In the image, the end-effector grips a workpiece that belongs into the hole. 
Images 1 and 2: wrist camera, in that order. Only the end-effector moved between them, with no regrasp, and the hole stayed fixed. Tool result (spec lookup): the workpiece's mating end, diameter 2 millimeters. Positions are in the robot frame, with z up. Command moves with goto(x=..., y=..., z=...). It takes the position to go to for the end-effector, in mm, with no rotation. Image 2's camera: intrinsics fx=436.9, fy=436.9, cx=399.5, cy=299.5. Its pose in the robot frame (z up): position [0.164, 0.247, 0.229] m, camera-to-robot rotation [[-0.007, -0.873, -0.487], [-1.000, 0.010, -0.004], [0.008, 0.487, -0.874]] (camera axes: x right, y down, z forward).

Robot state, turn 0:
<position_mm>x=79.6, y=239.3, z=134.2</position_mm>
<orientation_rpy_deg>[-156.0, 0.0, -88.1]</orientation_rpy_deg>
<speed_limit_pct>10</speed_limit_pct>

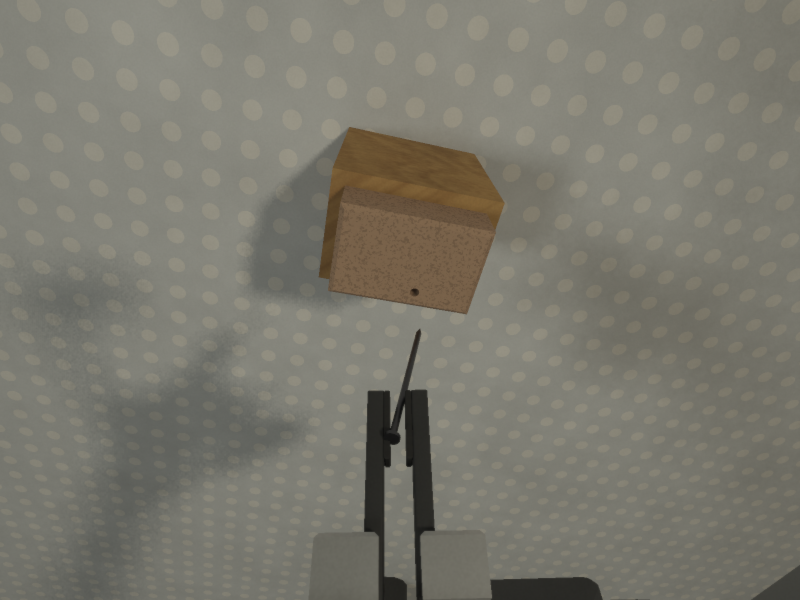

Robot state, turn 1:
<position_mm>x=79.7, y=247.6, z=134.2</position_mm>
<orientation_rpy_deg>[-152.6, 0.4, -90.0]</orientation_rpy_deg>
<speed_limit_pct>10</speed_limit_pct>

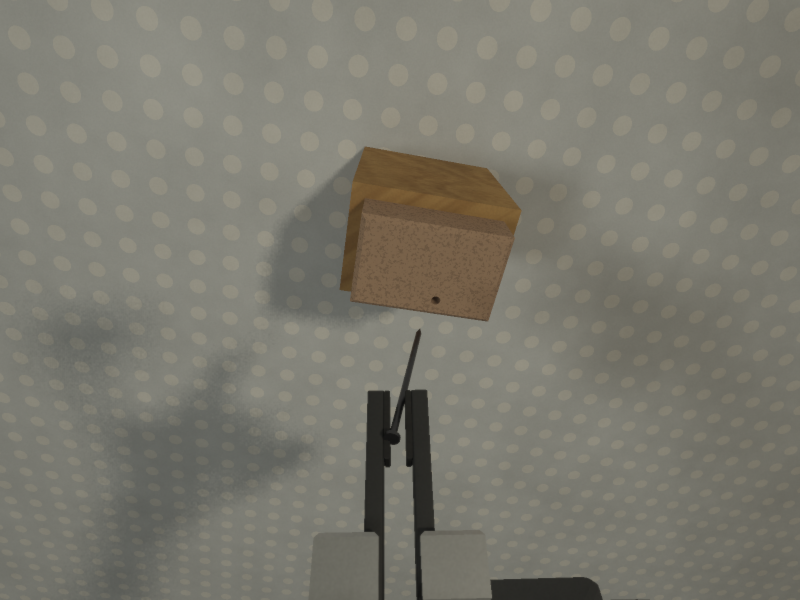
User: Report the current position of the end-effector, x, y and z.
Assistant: x=79.7, y=247.6, z=134.2
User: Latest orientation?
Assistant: [-152.6, 0.4, -90.0]
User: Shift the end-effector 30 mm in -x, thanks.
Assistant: goto(x=49.7, y=247.6, z=134.2)
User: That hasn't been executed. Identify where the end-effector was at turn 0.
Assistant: x=79.6, y=239.3, z=134.2
